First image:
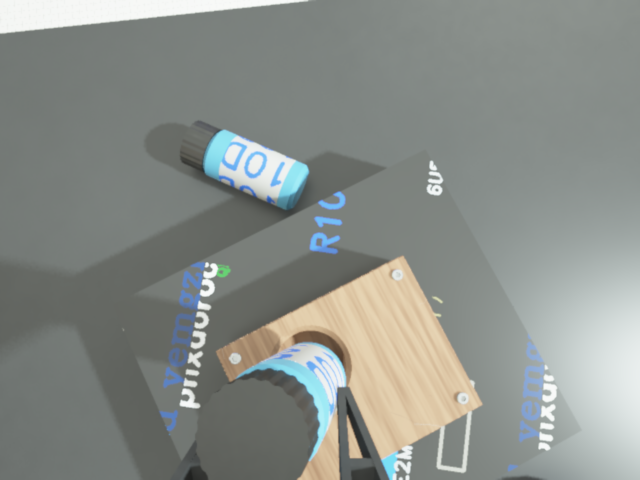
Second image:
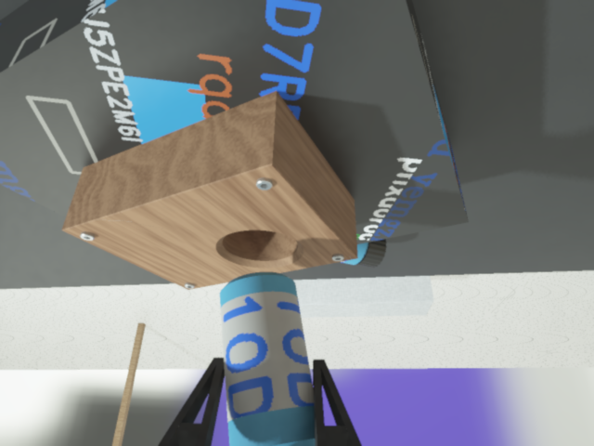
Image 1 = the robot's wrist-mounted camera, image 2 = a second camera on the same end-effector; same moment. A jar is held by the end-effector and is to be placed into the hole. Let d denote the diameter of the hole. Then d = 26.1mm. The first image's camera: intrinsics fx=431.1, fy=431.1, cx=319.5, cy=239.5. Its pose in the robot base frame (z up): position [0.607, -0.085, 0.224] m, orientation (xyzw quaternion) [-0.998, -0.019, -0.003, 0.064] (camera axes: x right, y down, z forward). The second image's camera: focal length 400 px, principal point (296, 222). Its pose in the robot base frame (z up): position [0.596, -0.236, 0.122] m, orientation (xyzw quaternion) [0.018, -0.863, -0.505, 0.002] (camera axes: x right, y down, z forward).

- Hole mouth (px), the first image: (310, 367)
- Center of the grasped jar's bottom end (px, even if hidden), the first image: (309, 379)
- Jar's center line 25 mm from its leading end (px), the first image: (292, 397)
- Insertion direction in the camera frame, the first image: [-0.01, 0.13, 0.99]
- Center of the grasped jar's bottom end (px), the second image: (257, 284)
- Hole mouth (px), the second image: (260, 250)
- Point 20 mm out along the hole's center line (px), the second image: (256, 307)
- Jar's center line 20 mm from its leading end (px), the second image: (264, 347)
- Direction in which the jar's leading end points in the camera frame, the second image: [-0.16, -0.86, 0.49]
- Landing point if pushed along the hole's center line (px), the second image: (259, 248)
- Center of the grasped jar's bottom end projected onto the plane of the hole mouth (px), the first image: (309, 372)
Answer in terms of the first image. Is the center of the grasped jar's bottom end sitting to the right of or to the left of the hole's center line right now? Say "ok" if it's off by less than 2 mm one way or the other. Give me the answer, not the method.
ok
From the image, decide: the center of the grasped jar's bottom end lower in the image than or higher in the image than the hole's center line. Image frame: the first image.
Lower
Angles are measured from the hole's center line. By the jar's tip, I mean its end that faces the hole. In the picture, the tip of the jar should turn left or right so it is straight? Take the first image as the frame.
left
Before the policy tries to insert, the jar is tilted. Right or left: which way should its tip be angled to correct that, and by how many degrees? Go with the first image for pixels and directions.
Left, 10.0 degrees
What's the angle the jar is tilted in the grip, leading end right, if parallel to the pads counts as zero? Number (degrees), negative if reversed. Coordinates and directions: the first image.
10.0
